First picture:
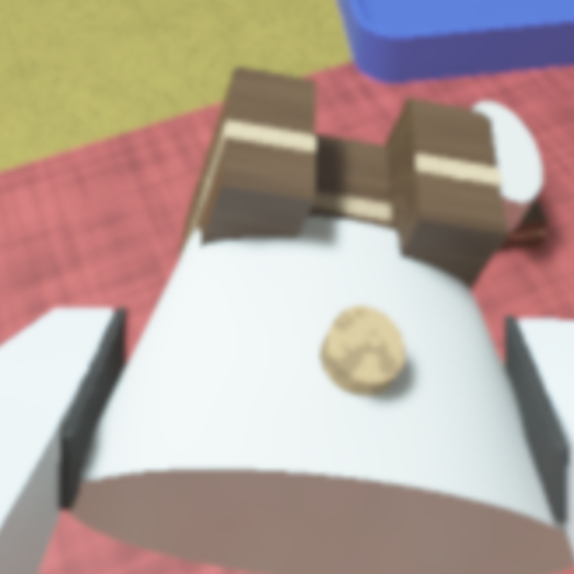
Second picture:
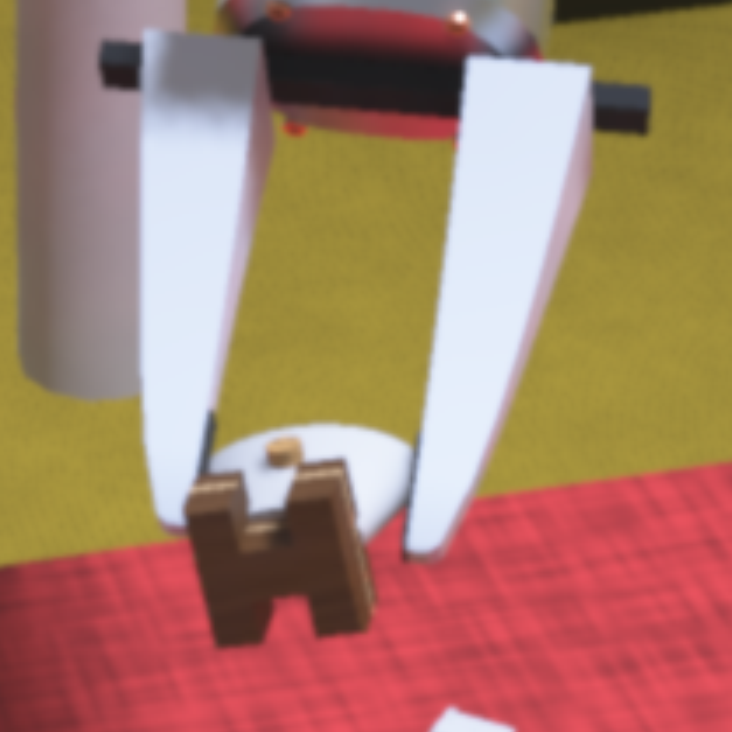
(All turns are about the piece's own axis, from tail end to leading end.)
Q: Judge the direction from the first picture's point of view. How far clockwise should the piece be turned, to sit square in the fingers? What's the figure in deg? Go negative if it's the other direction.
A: -14

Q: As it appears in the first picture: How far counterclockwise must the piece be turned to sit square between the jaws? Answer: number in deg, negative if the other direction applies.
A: 14

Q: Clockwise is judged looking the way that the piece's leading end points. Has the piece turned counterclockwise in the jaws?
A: no

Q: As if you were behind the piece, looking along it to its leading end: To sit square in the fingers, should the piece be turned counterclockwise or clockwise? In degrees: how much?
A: 14° counterclockwise
